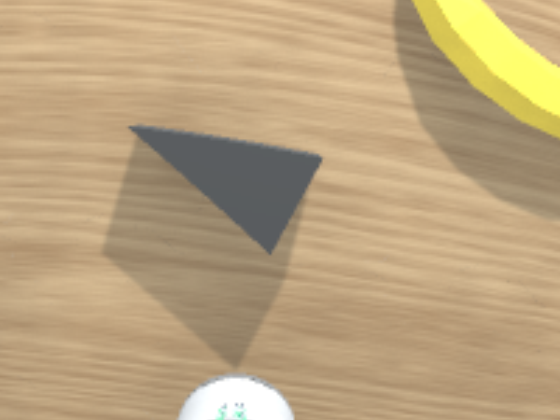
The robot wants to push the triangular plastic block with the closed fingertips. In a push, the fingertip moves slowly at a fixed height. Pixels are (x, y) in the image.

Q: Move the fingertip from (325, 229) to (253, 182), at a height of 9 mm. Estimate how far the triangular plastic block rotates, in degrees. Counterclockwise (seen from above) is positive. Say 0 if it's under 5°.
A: 0
